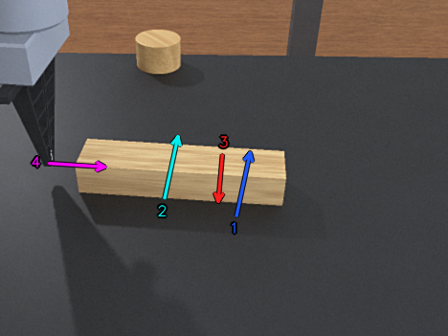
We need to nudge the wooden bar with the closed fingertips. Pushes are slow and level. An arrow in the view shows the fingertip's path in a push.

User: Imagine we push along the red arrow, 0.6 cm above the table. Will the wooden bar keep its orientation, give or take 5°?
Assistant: No

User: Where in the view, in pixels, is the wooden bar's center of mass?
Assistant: [182, 171]

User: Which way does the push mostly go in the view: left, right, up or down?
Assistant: down
